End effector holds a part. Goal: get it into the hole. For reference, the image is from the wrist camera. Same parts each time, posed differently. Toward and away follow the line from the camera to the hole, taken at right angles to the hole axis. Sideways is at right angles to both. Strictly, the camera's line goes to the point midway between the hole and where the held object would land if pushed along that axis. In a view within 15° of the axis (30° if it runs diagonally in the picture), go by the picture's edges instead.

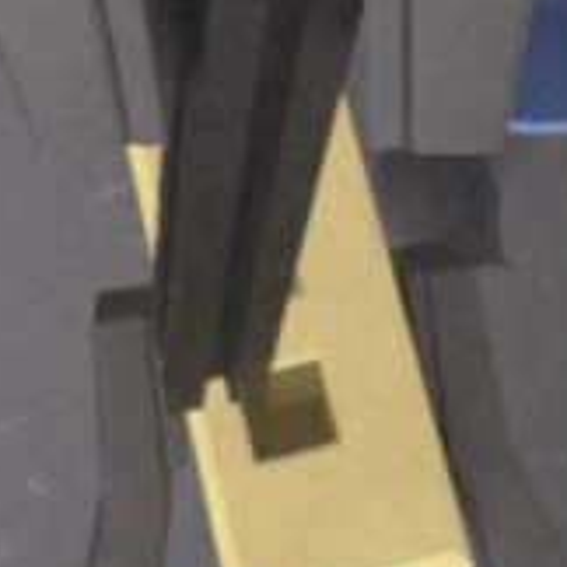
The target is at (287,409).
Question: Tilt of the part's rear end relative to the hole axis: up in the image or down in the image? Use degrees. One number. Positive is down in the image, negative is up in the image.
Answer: -3
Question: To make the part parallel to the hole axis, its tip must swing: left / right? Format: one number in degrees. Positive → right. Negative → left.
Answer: 7
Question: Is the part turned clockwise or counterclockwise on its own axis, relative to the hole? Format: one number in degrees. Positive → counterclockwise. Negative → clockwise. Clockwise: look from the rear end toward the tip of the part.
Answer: -1
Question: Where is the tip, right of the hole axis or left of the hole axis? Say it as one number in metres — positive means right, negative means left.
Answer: -0.0072
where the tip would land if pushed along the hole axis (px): (225,424)

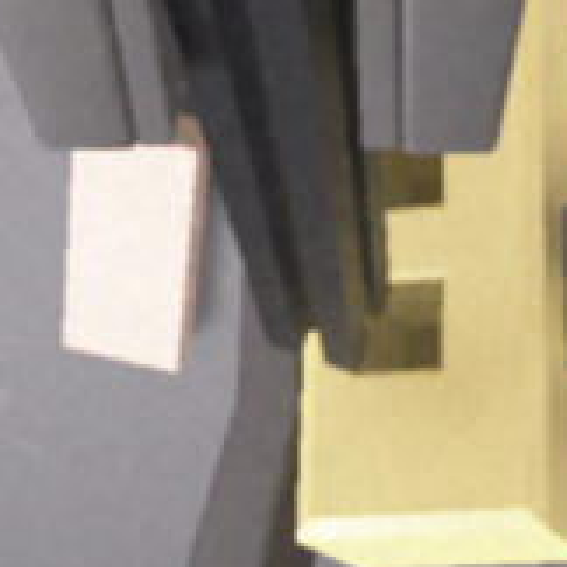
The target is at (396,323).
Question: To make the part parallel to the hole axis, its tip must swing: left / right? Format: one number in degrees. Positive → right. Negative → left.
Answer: 17
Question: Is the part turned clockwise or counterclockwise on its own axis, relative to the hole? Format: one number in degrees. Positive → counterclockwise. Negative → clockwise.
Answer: -20
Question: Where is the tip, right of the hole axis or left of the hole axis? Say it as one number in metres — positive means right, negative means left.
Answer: -0.0032
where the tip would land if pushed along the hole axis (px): (369,345)

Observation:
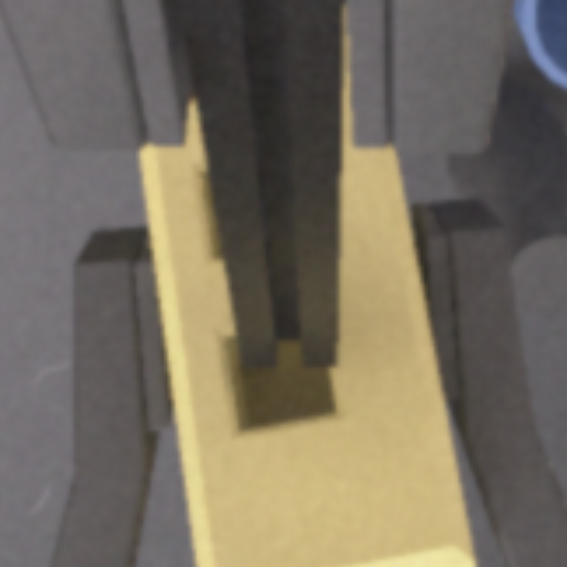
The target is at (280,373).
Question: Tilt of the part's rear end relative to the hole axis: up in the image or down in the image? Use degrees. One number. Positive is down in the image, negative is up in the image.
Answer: 0
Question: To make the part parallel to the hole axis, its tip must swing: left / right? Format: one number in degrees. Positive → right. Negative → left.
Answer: 3
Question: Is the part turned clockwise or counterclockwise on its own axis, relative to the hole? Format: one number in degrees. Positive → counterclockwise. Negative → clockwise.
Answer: -11
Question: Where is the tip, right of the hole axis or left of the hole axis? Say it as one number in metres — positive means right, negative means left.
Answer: 0.0012
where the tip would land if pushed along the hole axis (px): (293,328)

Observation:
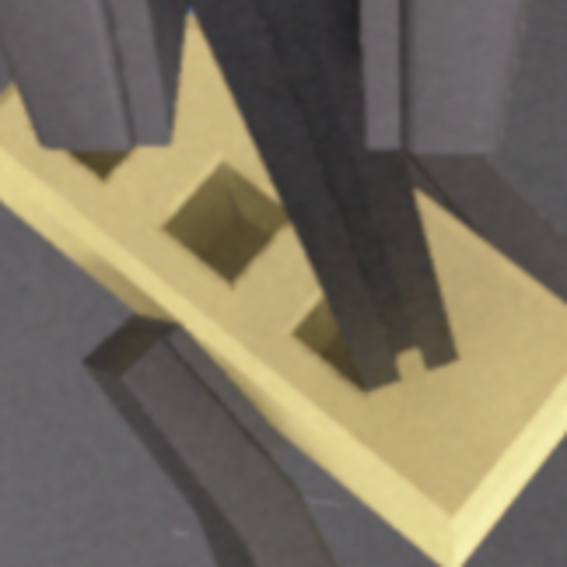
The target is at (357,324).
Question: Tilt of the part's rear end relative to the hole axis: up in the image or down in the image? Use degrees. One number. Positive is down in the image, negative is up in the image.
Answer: -1
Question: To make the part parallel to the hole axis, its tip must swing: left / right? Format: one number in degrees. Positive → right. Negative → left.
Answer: -5
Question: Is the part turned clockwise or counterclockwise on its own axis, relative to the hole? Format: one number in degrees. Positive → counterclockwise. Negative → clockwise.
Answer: -32
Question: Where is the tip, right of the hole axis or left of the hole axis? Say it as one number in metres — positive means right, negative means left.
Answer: 0.0047
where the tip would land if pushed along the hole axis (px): (400,346)

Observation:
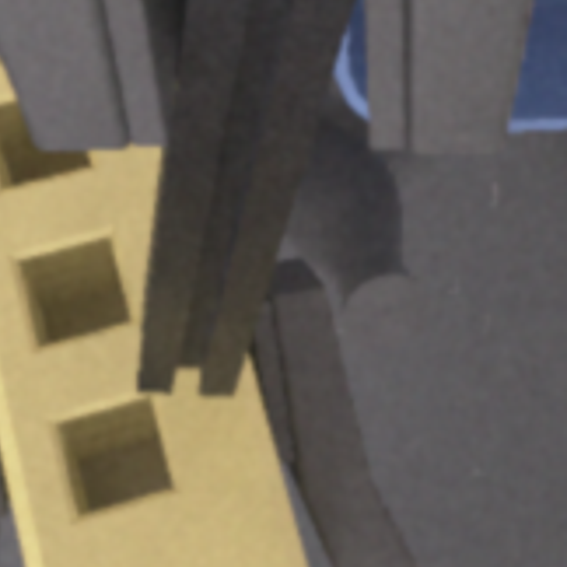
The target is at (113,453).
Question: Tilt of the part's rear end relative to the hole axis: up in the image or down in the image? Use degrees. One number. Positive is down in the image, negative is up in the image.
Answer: -2
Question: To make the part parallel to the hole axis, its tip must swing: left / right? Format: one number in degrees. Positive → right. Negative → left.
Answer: 7
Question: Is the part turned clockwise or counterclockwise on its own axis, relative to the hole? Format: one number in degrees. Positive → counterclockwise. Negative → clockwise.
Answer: -18
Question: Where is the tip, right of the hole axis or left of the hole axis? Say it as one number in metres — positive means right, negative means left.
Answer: 0.0079
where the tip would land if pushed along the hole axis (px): (194,372)

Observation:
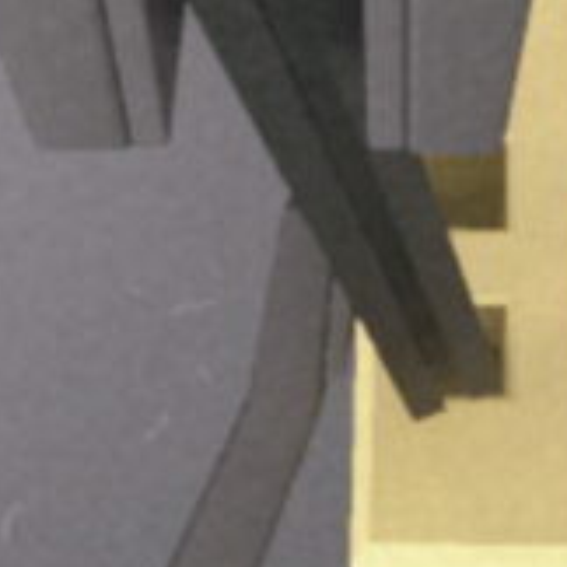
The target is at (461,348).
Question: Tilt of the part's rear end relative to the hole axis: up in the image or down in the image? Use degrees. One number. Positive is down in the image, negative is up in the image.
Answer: -4
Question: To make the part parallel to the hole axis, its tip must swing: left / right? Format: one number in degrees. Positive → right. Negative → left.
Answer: -8
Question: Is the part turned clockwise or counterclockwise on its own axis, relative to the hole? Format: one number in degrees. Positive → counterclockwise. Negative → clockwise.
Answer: 20
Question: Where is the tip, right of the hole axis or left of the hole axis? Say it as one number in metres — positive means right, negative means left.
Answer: -0.0020
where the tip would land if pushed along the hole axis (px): (442,382)

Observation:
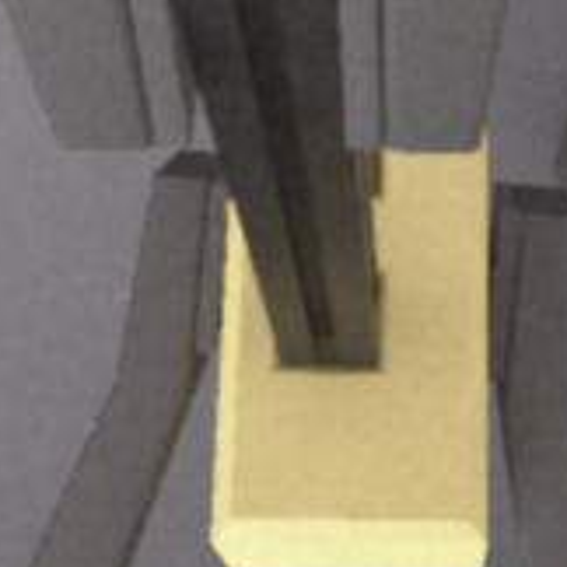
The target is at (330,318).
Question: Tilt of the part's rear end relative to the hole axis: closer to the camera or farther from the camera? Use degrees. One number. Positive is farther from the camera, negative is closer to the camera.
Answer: 0
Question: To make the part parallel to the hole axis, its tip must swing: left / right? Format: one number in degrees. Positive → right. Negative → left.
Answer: 0
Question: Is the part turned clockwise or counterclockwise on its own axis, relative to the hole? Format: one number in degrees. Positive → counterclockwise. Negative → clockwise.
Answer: 0
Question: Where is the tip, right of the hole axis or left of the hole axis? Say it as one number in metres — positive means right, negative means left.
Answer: 0.0000
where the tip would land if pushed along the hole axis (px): (330,318)

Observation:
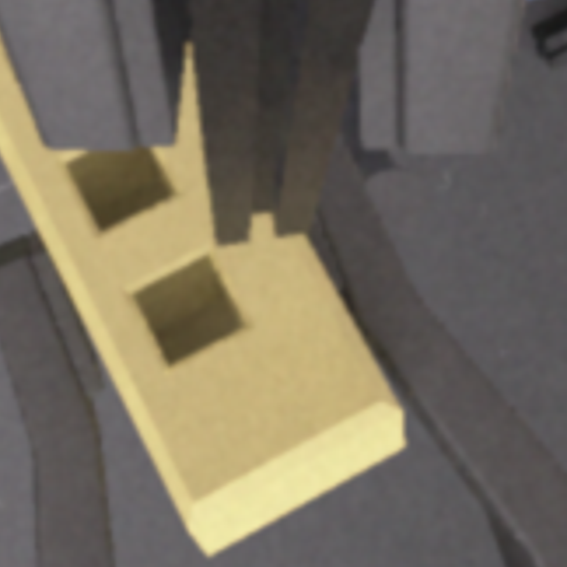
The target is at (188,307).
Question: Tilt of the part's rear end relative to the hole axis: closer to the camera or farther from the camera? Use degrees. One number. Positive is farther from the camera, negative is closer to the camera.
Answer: -12
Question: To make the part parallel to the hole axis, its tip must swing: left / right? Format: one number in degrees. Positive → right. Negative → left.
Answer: 2
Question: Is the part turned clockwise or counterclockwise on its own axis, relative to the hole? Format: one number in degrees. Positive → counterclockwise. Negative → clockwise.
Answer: -19
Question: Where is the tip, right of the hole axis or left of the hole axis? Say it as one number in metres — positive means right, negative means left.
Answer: 0.0113
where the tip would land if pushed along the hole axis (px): (274,265)
